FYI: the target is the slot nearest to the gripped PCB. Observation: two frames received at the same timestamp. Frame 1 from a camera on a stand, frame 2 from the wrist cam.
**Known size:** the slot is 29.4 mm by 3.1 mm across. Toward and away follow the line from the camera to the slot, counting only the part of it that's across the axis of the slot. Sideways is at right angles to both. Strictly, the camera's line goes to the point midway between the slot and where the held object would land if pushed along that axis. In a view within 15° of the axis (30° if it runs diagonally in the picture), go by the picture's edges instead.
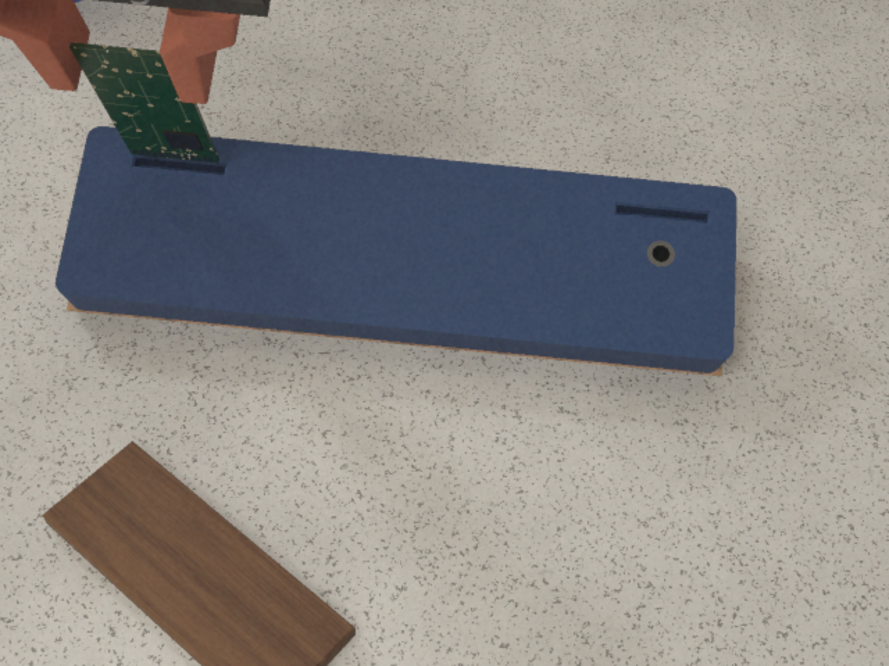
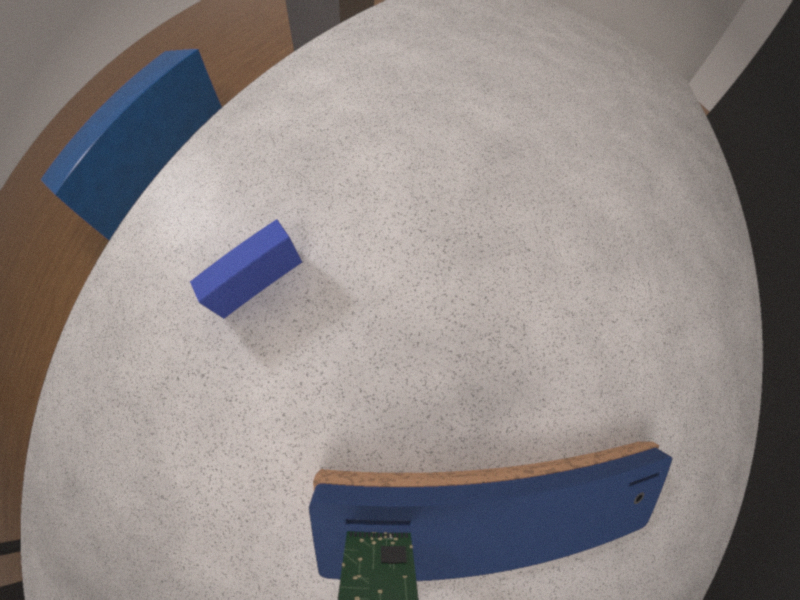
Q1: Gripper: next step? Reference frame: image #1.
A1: It's lined up and straight, so slide it straight in.
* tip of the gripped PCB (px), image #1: (175, 156)
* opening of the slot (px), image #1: (179, 165)
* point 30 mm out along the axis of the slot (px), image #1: (157, 120)
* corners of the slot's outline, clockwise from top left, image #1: (135, 156), (225, 165), (223, 174), (133, 165)
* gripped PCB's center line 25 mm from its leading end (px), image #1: (156, 118)
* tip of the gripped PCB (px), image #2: (378, 533)
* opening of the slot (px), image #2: (378, 523)
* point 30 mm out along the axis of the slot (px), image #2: (377, 571)
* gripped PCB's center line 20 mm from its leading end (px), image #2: (378, 565)
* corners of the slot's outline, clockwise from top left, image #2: (346, 520), (410, 521), (410, 526), (346, 524)
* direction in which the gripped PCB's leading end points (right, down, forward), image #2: [-0.05, -0.03, 1.00]
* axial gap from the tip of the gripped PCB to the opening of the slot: 6.5 mm
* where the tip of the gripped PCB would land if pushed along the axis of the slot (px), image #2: (378, 524)
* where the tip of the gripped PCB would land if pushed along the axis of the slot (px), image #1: (180, 165)
